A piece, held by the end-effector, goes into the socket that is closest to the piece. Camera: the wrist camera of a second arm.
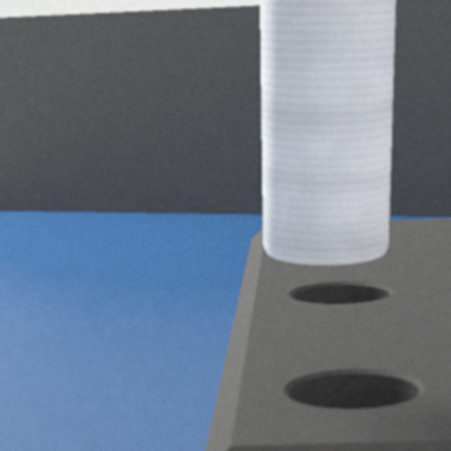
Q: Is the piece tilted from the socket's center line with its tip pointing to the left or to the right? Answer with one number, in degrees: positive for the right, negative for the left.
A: -2
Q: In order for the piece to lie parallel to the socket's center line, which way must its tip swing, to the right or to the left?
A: right
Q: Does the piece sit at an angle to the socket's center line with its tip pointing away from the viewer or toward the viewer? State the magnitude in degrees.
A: away, 2°
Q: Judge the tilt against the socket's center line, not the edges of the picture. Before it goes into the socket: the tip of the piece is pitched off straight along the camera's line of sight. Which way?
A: Away from the lens
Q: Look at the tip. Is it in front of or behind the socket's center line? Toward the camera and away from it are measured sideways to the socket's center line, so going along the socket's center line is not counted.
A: in front
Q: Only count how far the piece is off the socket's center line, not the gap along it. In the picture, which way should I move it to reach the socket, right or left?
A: right
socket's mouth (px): (353, 387)
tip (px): (325, 251)
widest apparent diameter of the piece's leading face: 117 px
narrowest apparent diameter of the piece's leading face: 27 px
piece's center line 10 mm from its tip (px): (326, 121)
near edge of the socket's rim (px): (354, 407)
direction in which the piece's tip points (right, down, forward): [0.01, 0.91, 0.41]
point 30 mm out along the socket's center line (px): (349, 12)
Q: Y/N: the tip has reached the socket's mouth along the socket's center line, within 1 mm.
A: no
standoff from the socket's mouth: 0.0123 m
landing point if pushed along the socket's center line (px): (328, 397)
